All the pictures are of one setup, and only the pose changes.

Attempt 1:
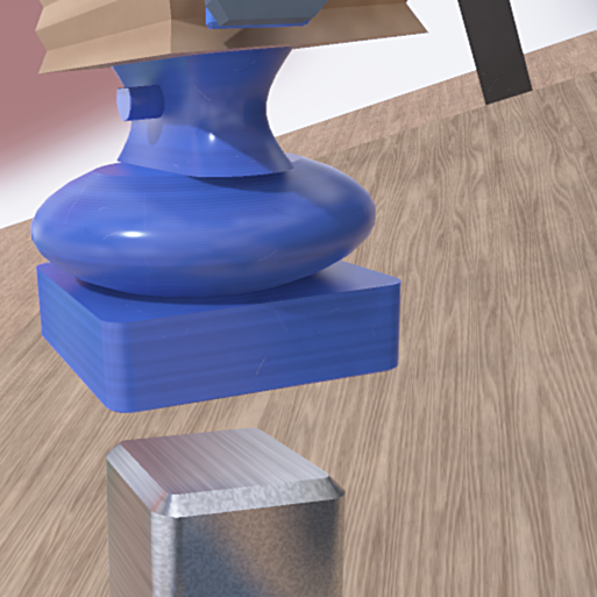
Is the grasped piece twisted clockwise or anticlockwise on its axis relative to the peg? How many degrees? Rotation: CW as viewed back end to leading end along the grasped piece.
1° anticlockwise
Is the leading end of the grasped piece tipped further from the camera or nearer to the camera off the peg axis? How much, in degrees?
5° further
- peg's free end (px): [217, 457]
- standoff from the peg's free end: 14 mm

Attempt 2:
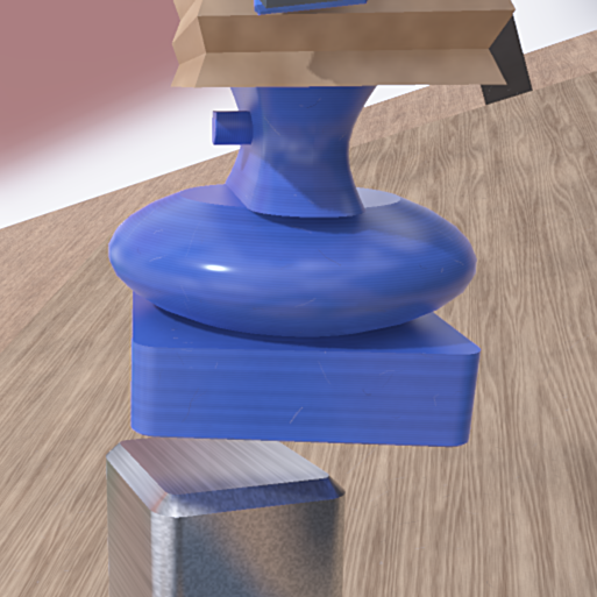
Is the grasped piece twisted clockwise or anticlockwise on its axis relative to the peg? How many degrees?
18° clockwise
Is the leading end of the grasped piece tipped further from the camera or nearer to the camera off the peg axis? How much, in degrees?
5° further
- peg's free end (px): [217, 457]
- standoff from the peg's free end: 10 mm

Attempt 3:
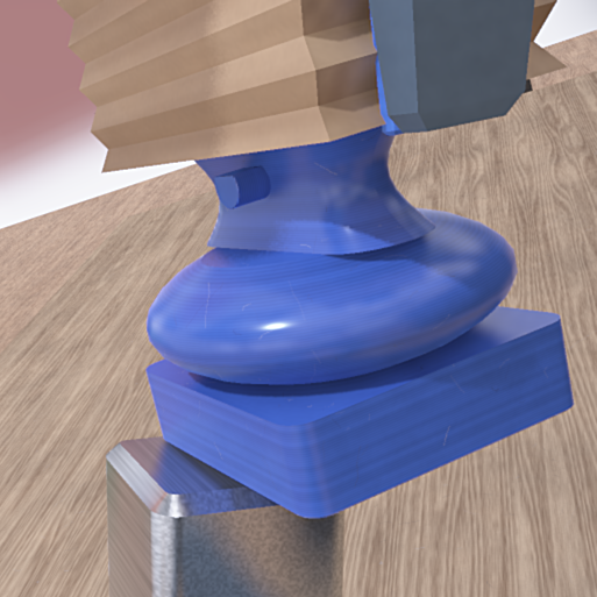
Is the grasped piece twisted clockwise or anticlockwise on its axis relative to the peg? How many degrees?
6° anticlockwise
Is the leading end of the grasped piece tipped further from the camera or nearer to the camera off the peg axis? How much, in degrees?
5° further
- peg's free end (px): [217, 457]
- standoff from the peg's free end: 5 mm

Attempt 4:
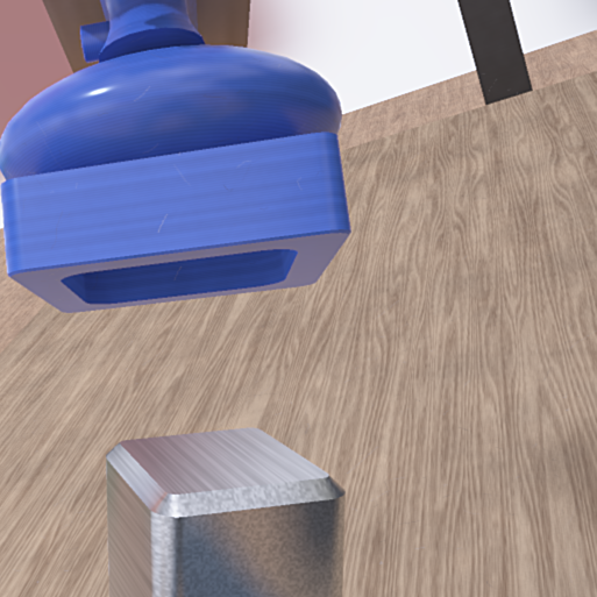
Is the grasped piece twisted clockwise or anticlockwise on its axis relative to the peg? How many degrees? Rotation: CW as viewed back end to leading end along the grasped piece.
22° clockwise
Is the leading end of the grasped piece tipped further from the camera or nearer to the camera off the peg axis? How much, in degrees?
17° nearer
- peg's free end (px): [217, 457]
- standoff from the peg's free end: 24 mm

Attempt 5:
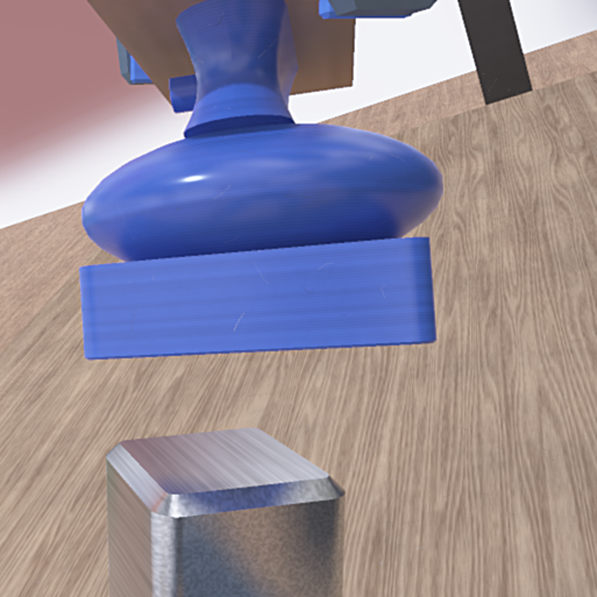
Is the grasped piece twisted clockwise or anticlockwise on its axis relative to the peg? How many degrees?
31° clockwise
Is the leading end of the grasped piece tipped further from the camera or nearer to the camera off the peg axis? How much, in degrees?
11° nearer
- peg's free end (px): [217, 457]
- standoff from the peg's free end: 16 mm

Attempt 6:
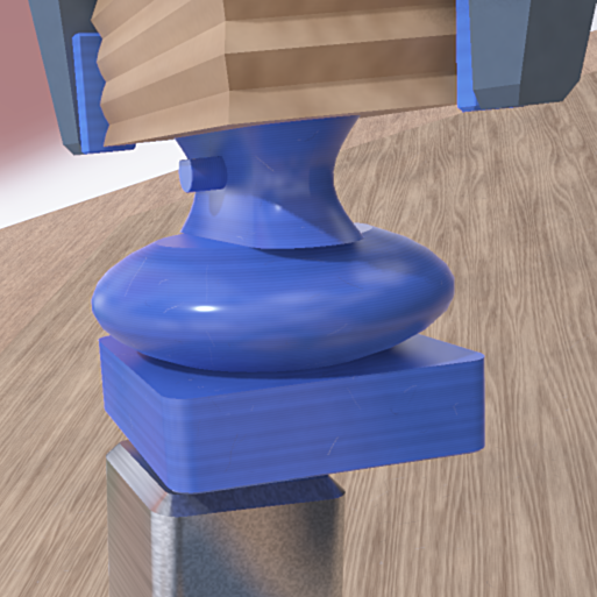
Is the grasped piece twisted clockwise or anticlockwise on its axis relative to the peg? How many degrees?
3° clockwise
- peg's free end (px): [217, 457]
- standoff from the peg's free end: 5 mm

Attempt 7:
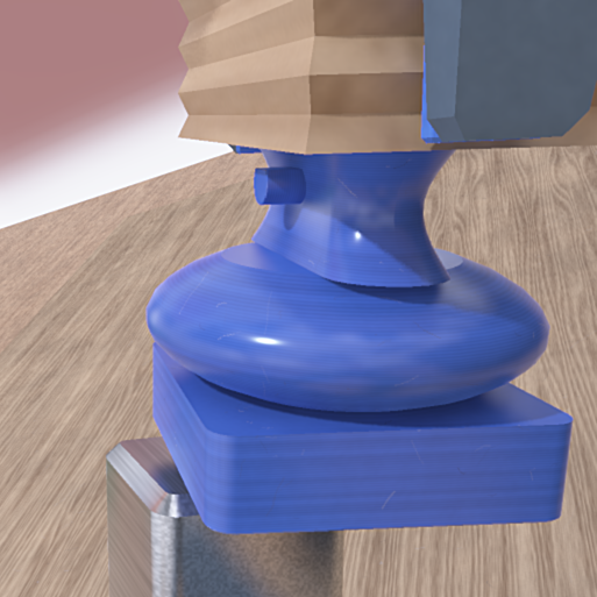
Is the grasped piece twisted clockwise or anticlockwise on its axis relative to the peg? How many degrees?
10° clockwise
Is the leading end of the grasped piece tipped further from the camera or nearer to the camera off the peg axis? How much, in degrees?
3° further
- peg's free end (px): [217, 457]
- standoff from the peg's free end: 3 mm
